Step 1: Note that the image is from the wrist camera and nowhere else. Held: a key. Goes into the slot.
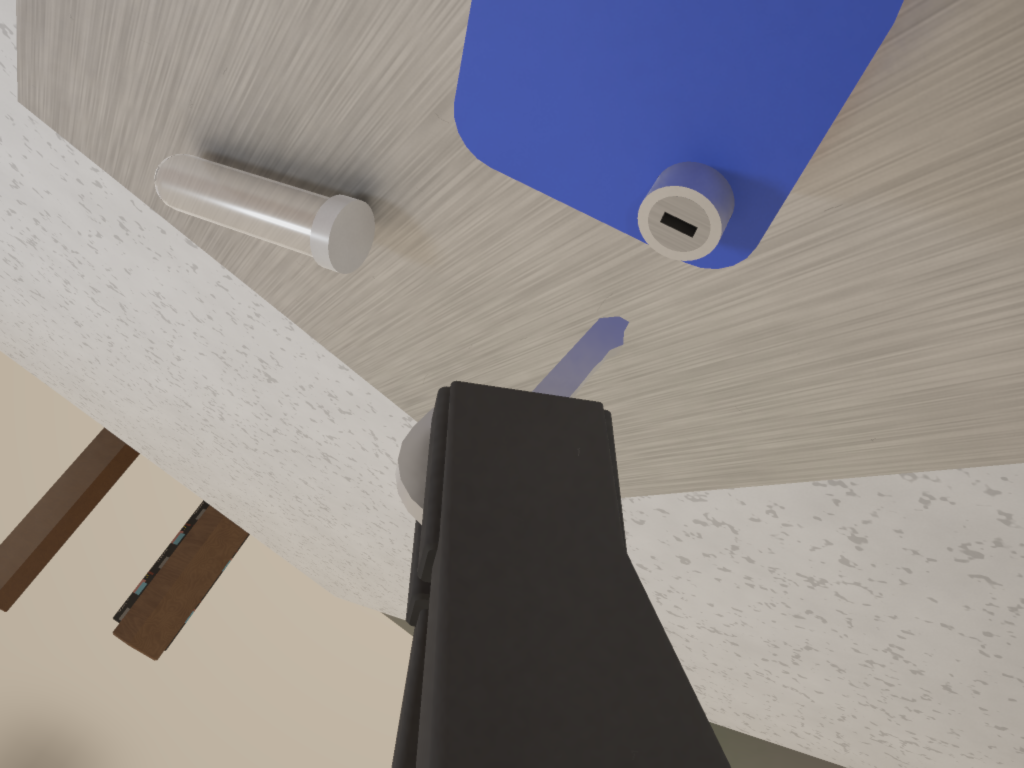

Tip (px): (622, 323)
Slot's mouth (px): (678, 224)
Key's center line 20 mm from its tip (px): (567, 386)
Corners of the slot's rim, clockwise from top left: (664, 211), (698, 227), (692, 237), (659, 222)
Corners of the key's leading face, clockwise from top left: (619, 316), (629, 322), (625, 331), (615, 325)
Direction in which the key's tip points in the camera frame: [0.52, -0.54, 0.66]
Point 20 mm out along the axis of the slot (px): (646, 282)
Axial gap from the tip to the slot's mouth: 3.3 cm
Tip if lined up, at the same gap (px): (622, 324)
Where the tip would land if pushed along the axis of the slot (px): (678, 223)
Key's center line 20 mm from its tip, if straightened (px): (578, 401)
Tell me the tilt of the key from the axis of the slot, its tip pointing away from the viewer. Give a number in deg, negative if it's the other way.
4
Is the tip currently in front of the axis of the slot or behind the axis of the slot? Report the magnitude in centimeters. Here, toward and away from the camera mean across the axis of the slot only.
0.0 cm
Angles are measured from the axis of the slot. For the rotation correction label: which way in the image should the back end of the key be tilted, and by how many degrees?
Right, 8°
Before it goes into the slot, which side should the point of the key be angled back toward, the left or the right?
It should be angled back toward the left.
